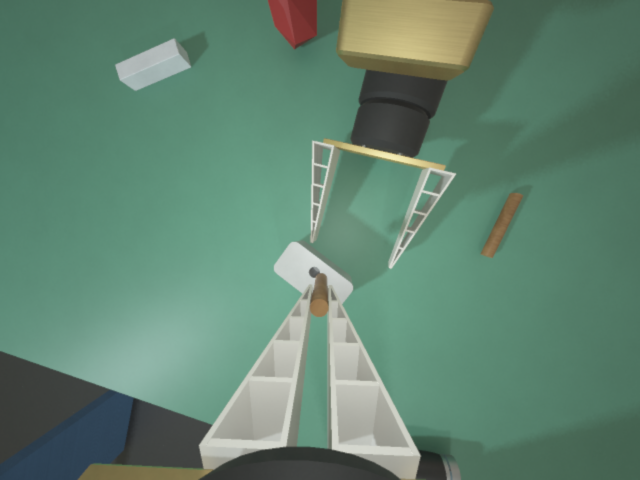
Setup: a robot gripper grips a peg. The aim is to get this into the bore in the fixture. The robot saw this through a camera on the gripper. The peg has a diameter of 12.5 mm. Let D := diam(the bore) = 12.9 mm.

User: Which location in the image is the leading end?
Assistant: [321, 278]

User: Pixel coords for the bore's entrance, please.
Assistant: [314, 272]

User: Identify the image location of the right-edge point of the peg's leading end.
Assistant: [327, 278]

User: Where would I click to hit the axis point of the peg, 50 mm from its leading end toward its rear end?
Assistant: [320, 294]

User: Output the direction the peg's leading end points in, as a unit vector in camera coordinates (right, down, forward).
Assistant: [0.02, -0.07, 1.00]

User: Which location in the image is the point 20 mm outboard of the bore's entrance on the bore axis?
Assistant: [311, 276]

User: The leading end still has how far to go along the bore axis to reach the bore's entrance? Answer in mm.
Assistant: Hard to tell when looking along the axis: roughly 0 to 20 mm. A side view would help.

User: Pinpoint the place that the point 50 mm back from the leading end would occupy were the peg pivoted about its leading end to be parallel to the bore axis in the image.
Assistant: [314, 293]

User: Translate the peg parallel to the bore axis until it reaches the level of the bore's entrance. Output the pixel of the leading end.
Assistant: [323, 275]

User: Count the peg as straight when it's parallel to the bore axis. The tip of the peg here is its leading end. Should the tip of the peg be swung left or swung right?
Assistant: It should be swung right.

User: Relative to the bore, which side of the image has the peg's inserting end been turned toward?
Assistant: Left

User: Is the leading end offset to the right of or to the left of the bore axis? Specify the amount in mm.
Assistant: right, 9.8 mm

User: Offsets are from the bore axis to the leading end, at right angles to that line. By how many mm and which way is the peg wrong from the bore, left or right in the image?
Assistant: 9.8 mm right

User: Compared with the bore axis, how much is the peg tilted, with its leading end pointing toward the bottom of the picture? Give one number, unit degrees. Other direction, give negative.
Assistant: -1

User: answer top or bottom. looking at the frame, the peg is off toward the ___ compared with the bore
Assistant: bottom
